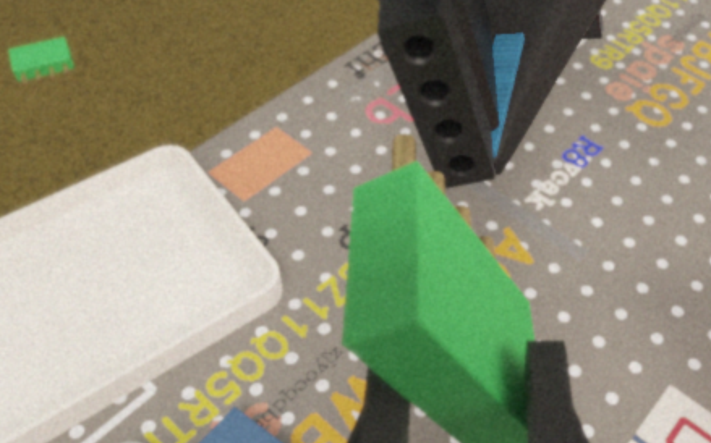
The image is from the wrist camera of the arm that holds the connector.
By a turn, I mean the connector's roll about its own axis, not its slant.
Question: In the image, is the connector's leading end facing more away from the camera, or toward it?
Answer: away
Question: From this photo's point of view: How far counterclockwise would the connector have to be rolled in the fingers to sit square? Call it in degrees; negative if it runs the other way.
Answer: -28
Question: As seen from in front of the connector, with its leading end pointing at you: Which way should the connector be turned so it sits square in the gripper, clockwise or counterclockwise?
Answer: counterclockwise
